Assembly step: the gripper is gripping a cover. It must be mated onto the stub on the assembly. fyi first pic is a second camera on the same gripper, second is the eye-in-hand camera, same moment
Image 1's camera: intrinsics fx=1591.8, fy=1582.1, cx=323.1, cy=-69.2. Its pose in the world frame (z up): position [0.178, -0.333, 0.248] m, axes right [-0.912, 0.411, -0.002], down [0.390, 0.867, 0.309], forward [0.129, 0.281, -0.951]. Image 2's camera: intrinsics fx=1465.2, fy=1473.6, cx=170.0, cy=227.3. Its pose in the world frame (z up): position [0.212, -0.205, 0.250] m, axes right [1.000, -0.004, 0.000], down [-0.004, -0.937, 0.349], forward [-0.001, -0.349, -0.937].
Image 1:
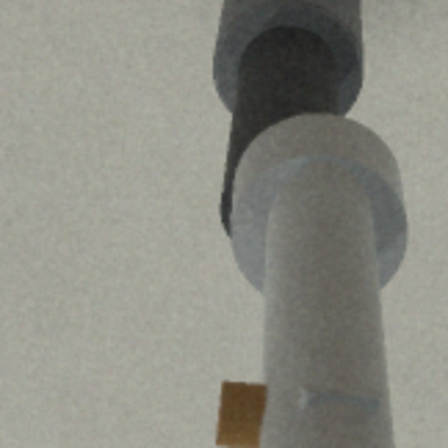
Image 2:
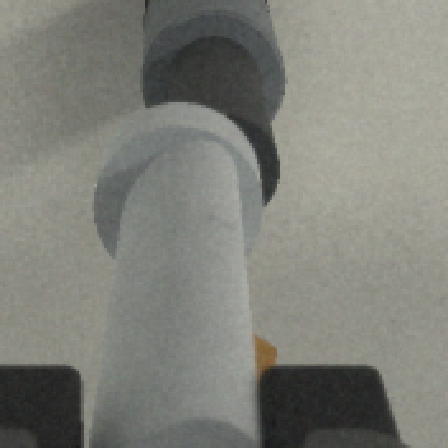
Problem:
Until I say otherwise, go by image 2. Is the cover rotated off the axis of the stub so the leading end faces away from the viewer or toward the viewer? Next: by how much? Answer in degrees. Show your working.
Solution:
Leading end at (179, 180)
50 mm back along its center line: (173, 361)
If it were straight, that would be at (182, 371)
The difference has a component of 10.4 px toward the viewer
At about 10.87 px/mm, that's 10.4 / 10.87 = 1.0 mm
Its tail end leans asin(1.0 / 50) = 1° that way, so its leading end points away from the viewer
Answer: 1° away
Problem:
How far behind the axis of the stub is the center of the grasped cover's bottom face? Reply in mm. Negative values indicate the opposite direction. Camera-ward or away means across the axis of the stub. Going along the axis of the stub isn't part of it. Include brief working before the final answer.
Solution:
Image 2: leading end at (179, 180), stub at (222, 170)
Image 1: leading end at (317, 188), stub at (280, 210)
Let g be the gap along the axis, d the offset away from image 2's camera, and s the offset to the right in image 2
s ≈ -5.1 mm
In image 2 it looks 0.5 mm out along the axis: 0.31 g + 0.95 d + 0.05 s = 0.5
In image 1 it looks -2.7 mm out along the axis: 0.47 g - 0.75 d + 0.46 s = -2.7
Solving: g = 0.3 mm, d = 0.7 mm
Answer: 0.7
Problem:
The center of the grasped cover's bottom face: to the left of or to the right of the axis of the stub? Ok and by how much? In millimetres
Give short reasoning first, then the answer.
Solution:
Leading end at (179, 180), stub at (222, 170)
Gap along the axis ≈ 0.4 mm
Pushed straight on, it lands at (179, 179)
Its miss has a component of 44.1 px to the left
Scale that way ≈ 8.63 px/mm
Offset = 44.1 / 8.63 = 5.1 mm
Answer: 5.1 mm left
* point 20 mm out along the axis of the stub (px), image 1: (274, 306)
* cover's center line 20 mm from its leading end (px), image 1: (320, 283)
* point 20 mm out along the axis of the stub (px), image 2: (229, 232)
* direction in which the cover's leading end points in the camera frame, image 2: [0.01, -0.33, 0.94]
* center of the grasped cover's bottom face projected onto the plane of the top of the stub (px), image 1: (317, 186)
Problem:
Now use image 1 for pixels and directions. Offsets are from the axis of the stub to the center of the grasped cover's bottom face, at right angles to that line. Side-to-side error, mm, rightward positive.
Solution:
4.1 mm
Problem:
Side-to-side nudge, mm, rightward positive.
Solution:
-4.1 mm
